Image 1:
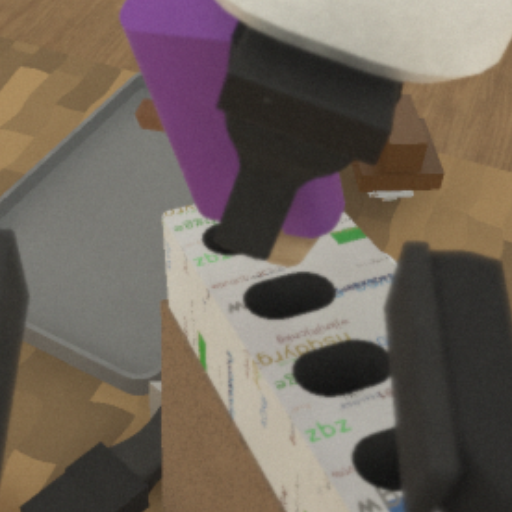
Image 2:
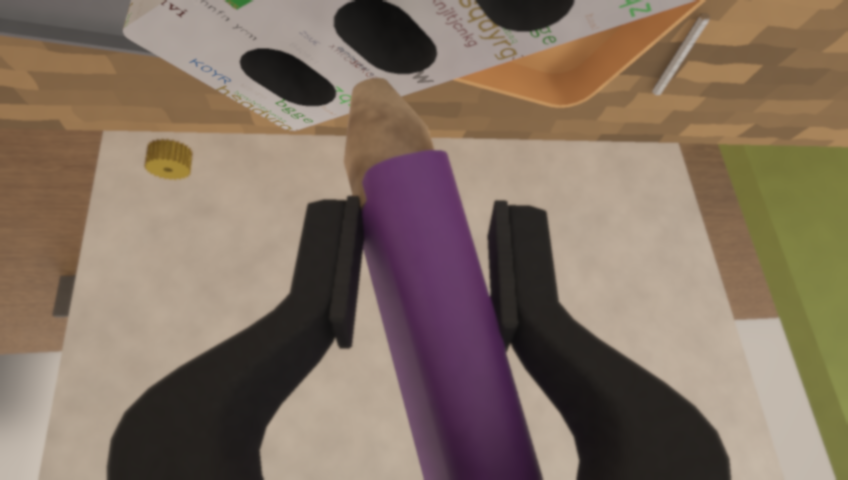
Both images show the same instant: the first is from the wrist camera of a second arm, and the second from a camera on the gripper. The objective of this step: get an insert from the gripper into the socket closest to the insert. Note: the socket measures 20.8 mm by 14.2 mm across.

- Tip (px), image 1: (284, 253)
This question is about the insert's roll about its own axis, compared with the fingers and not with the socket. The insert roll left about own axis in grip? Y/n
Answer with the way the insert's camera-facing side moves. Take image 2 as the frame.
No
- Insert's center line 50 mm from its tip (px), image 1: (232, 84)
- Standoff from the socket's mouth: 9.3 mm
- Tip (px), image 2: (369, 91)
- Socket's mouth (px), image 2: (387, 40)
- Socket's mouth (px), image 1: (289, 295)
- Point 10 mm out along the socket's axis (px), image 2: (381, 89)
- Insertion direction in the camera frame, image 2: [0.07, -0.96, 0.29]
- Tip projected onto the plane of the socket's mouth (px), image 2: (374, 46)
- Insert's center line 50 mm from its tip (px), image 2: (448, 376)
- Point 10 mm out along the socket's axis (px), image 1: (290, 258)
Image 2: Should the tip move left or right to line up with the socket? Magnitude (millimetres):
Right, 2.1 mm
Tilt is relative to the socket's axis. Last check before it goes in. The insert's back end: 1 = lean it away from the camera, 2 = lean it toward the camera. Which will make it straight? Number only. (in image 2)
2
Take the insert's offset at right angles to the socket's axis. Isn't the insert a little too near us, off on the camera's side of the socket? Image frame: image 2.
No
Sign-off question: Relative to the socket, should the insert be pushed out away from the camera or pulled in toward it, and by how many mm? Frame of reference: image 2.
In toward the camera, 2.2 mm
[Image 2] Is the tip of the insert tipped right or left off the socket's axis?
Left
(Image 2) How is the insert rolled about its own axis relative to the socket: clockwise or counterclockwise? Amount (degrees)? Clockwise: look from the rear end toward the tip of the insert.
Clockwise, 46.7 degrees
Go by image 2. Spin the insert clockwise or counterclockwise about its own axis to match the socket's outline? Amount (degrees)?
Counterclockwise, 46.7 degrees
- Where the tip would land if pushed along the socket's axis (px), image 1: (283, 287)
